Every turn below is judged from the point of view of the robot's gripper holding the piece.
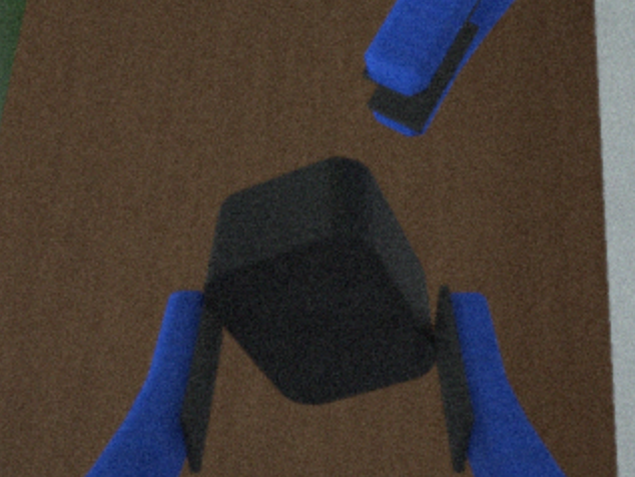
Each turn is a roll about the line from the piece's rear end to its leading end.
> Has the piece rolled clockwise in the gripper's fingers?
no
